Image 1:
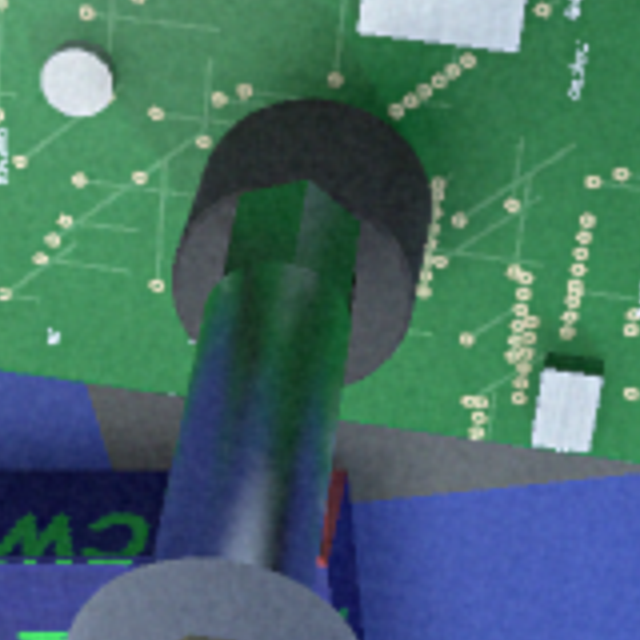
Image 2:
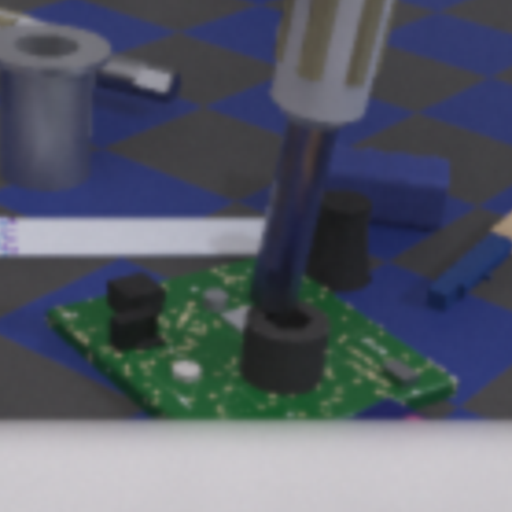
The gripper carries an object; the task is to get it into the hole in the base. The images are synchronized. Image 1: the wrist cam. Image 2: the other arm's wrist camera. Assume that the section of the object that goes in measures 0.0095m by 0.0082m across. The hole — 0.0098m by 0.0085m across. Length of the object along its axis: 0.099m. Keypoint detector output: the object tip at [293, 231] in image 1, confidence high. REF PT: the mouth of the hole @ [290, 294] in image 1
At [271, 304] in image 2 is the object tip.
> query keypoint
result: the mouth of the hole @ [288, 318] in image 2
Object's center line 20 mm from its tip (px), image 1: [259, 421]
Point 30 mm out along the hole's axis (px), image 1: [219, 557]
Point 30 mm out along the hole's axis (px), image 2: [307, 172]
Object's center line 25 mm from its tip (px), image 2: [297, 188]
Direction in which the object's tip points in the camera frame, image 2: [-0.16, 0.78, 0.61]
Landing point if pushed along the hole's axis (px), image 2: [271, 306]
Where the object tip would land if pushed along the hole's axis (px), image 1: [294, 228]
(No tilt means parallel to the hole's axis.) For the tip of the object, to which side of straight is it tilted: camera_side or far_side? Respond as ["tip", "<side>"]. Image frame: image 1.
["tip", "camera_side"]
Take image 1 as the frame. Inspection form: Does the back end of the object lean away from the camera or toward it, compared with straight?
The back end leans 4° away from the camera.
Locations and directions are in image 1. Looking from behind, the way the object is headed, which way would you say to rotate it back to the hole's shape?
Counterclockwise.
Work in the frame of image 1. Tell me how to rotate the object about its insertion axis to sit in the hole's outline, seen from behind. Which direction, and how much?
Counterclockwise, 9 degrees
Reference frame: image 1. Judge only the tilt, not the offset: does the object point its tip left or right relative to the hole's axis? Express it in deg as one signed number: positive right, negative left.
-3
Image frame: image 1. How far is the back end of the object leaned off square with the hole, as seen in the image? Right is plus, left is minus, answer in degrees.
3°
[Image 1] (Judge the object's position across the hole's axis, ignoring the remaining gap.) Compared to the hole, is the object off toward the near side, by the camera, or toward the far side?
Toward the near side, 5.1 mm.
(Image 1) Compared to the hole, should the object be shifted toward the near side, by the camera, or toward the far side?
Toward the far side, 5.1 mm.
